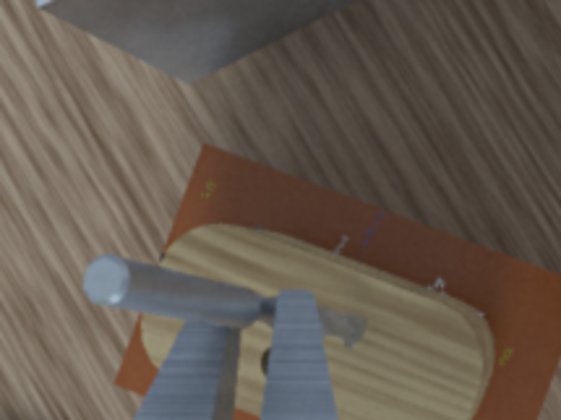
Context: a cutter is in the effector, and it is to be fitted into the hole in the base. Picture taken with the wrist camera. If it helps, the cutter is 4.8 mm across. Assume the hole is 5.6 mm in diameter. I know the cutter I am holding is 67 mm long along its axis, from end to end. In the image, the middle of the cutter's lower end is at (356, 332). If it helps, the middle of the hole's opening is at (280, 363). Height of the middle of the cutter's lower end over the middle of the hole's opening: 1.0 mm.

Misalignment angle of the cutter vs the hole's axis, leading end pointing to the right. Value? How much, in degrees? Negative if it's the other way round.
+11
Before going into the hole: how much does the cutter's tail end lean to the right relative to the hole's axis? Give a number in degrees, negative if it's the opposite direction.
-11
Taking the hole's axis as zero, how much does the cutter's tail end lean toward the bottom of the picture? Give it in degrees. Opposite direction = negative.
-6
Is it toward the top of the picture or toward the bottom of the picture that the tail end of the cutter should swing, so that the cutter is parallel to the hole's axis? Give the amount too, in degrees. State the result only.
6° down
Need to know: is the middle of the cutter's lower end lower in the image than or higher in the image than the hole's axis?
Higher
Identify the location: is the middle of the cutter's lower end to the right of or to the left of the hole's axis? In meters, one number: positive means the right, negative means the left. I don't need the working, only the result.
+0.0107
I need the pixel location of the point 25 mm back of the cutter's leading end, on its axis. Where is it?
(284, 317)
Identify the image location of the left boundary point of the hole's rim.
(260, 363)
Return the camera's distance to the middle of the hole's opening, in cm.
19.5 cm
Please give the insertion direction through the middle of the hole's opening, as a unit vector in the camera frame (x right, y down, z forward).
[0.09, 0.04, 1.00]
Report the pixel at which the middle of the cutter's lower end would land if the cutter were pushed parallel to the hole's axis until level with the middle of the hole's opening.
(357, 332)
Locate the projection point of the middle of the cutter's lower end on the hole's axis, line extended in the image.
(279, 363)
